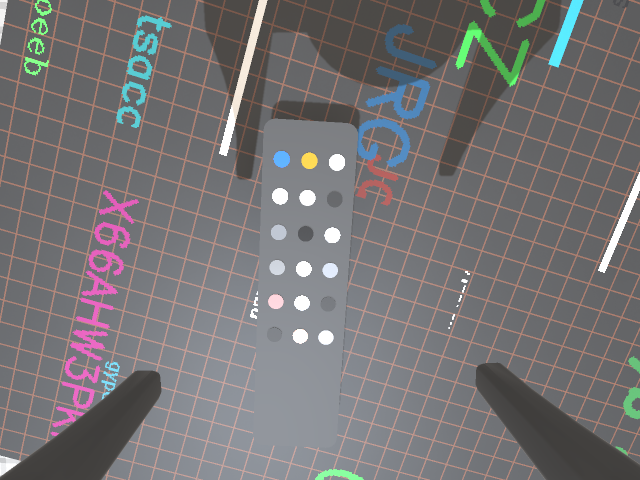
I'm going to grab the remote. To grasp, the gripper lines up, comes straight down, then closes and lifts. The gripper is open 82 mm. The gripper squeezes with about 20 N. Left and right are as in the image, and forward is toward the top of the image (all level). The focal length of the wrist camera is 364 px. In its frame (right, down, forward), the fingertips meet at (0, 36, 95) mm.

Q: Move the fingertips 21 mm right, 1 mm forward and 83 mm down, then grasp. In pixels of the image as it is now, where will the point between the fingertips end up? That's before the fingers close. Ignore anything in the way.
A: (361, 287)

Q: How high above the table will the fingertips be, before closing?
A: 6 mm

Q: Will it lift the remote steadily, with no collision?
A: No.
